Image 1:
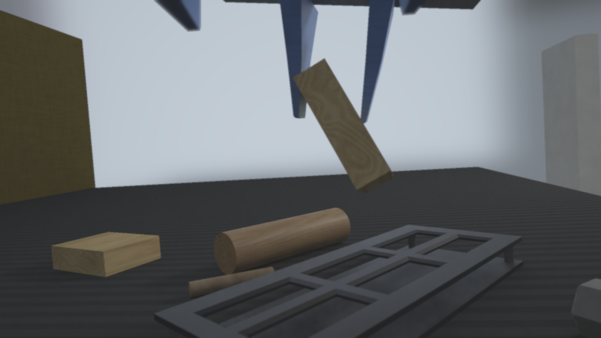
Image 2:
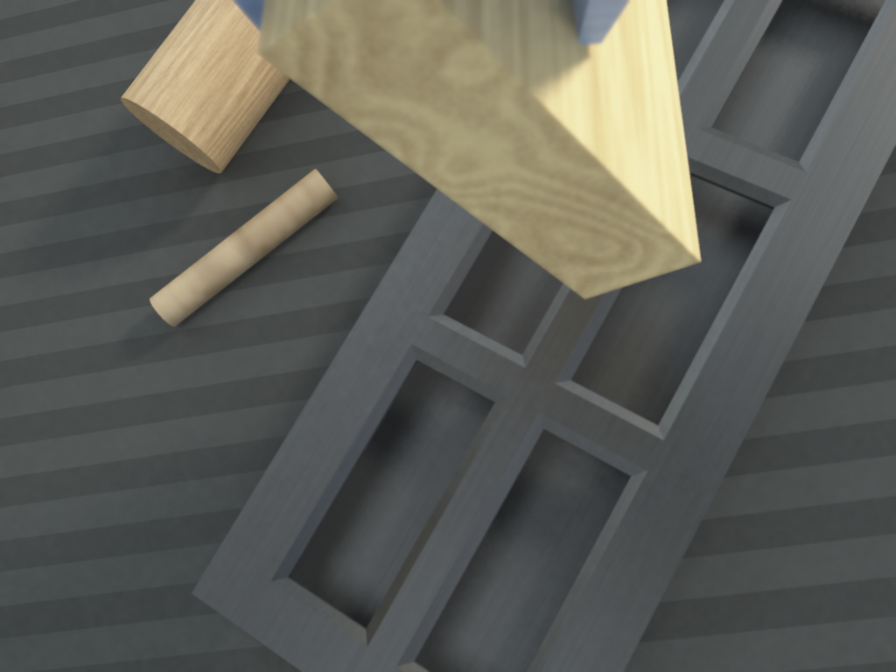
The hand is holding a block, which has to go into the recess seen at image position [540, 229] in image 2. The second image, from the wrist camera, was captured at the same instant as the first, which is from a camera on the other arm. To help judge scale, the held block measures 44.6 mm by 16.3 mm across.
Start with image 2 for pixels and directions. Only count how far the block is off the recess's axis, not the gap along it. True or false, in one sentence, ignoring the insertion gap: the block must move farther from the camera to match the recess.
True, it must move farther from the camera.

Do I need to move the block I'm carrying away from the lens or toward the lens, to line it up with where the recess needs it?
I need to move it away from the lens.

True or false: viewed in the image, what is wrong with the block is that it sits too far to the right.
True

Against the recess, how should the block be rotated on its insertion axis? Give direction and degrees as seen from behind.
Clockwise 34°

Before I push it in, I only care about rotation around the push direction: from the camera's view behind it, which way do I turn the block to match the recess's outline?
Clockwise

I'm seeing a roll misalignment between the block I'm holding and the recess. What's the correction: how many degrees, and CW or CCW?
34° CW

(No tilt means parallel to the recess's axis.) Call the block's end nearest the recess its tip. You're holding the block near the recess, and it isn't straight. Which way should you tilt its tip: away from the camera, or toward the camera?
away

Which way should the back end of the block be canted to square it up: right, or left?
It should be canted right.
